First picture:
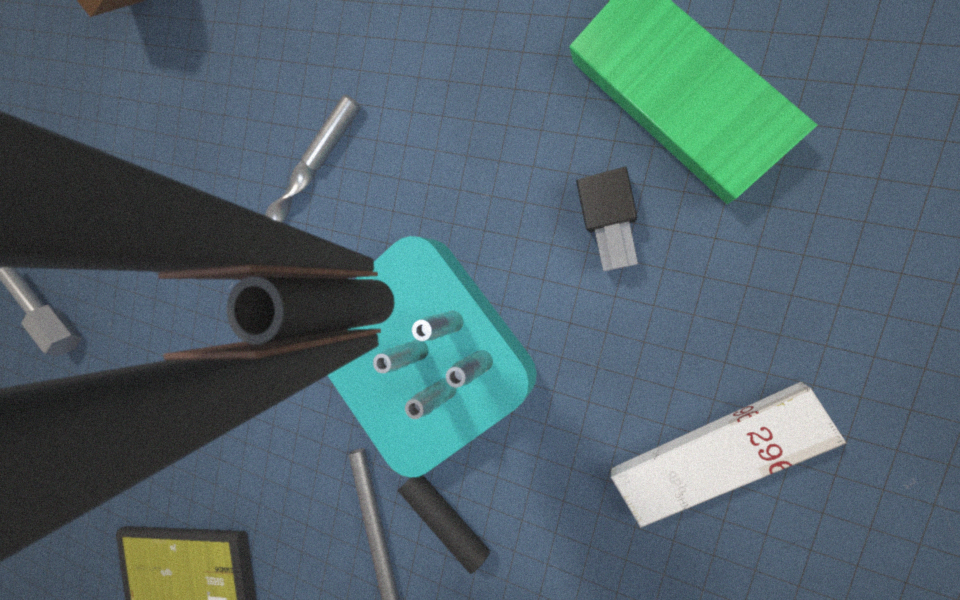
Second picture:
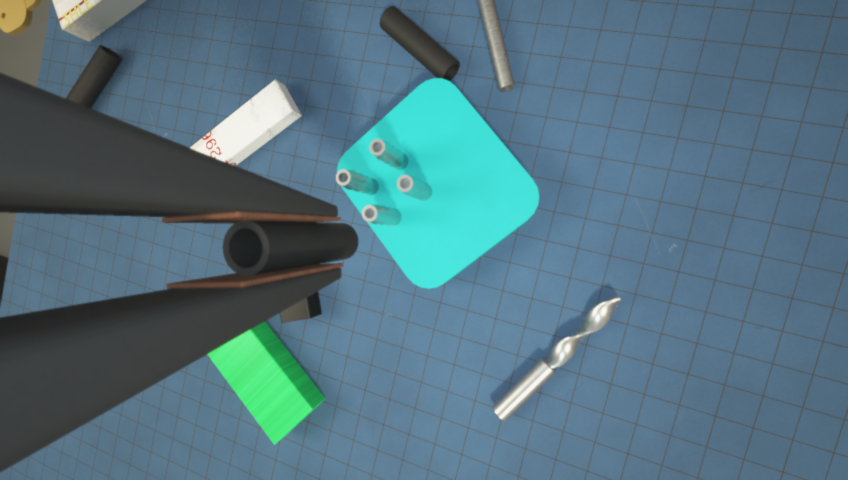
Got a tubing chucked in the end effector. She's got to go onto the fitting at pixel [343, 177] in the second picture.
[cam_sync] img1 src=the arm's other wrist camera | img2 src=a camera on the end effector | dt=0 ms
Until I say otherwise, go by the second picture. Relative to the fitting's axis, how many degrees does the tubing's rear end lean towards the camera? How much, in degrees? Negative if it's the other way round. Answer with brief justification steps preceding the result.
Leading end at (342, 241)
30 mm back along its center line: (283, 245)
If it were straight, that would be at (286, 242)
The difference has a component of 2.3 px away from the camera
At about 3.61 px/mm, that's 2.3 / 3.61 = 0.6 mm
Its rear end leans asin(0.6 / 30) = 1° that way, so its leading end points towards the camera
Answer: -1
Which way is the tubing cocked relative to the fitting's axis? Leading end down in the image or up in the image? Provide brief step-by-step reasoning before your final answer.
Leading end at (342, 241)
30 mm back along its center line: (283, 245)
If it were straight, that would be at (286, 242)
The difference has a component of 3.7 px down in the image
At about 4.05 px/mm, that's 3.7 / 4.05 = 0.9 mm
Its rear end leans asin(0.9 / 30) = 2° that way, so its leading end points up in the image
Answer: Up
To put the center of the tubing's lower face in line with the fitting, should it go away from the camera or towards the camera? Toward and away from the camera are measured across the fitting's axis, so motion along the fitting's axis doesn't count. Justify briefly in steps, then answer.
The second picture: leading end at (342, 241), fitting at (343, 177)
The first picture: leading end at (374, 301), fitting at (455, 377)
Let g be the gap along the axis, d the offset away from the second picture's camera, and s the offset downward in the second picture
s ≈ 22.3 mm
In the second picture it looks -5.6 mm out along the axis: 0.46 g + 0.88 d - 0.14 s = -5.6
In the first picture it looks 8.0 mm out along the axis: 0.4 g - 0.67 d - 0.62 s = 8.0
Solving: g = 26.6 mm, d = -16.7 mm
Answer: Away
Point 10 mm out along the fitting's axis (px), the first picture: (443, 384)
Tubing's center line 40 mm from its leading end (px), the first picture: (267, 309)
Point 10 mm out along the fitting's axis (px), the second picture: (331, 173)
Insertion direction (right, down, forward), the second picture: [0.25, 0.00, 0.97]
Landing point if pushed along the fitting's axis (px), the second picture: (372, 240)
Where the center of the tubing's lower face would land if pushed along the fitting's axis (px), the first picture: (417, 296)
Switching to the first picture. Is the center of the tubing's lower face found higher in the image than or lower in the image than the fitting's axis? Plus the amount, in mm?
Higher, 27.6 mm
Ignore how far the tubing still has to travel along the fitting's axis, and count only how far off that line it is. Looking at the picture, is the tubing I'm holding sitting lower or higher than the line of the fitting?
higher
